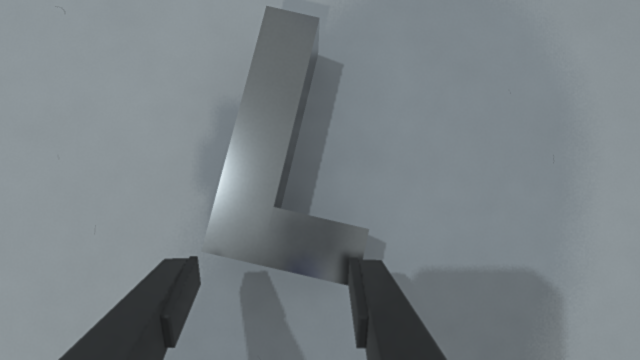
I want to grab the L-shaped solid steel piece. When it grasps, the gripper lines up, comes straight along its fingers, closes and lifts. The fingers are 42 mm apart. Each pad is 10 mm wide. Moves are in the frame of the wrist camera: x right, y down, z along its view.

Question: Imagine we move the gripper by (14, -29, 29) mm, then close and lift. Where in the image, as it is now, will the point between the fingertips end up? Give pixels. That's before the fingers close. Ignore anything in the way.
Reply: (323, 169)

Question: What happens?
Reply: A finger hits the L-shaped solid steel piece on the way in.
